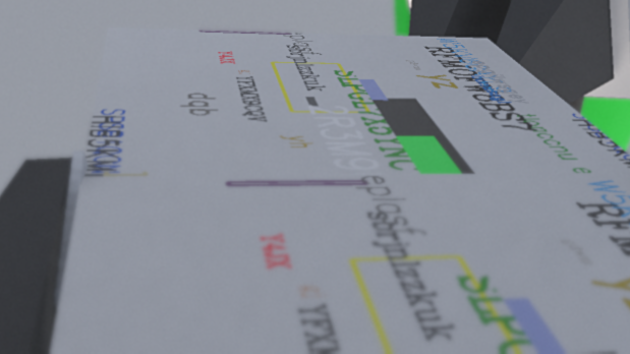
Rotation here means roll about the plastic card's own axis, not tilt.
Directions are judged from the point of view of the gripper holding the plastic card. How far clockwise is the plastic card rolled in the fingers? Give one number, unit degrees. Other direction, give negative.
5
